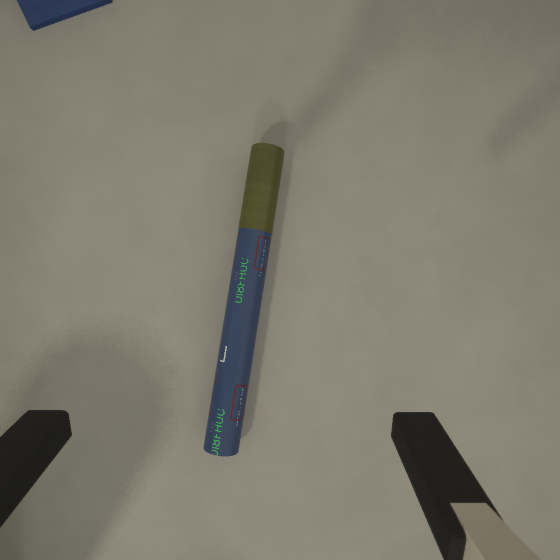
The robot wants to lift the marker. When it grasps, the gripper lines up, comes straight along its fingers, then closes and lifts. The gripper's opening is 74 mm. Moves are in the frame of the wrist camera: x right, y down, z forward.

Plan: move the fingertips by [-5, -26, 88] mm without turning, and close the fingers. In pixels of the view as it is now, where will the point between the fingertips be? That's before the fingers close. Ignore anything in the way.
[245, 295]

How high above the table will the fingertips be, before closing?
9 mm

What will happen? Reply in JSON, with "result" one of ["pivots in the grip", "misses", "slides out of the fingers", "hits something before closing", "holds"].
{"result": "holds"}

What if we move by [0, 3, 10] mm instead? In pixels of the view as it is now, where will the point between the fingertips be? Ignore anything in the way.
[236, 422]

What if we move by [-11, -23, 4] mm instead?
[190, 323]

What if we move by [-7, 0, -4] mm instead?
[199, 430]

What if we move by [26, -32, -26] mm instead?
[369, 289]

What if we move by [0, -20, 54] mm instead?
[250, 316]

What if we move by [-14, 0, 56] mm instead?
[212, 368]

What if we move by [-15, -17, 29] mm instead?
[195, 332]

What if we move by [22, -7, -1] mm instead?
[327, 394]
